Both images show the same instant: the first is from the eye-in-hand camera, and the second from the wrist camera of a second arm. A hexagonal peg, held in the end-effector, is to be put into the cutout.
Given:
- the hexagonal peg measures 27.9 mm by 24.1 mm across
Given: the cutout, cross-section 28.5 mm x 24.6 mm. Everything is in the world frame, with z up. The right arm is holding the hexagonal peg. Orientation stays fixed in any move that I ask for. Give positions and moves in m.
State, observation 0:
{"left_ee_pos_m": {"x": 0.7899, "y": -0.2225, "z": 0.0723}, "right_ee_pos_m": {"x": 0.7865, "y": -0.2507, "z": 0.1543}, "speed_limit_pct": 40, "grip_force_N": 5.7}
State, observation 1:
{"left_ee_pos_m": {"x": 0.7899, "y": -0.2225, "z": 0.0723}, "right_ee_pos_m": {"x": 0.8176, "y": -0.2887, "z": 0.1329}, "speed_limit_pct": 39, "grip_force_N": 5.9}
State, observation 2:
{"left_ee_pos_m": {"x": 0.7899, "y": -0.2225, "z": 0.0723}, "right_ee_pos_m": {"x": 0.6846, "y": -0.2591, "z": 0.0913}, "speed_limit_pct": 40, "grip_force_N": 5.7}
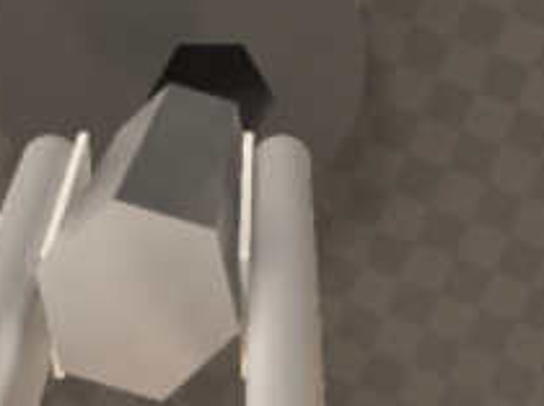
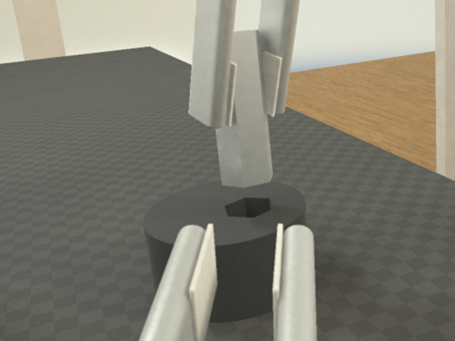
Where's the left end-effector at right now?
{"x": 0.7899, "y": -0.2225, "z": 0.0723}
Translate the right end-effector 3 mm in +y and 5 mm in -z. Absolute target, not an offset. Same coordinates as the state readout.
{"x": 0.6846, "y": -0.2561, "z": 0.0863}
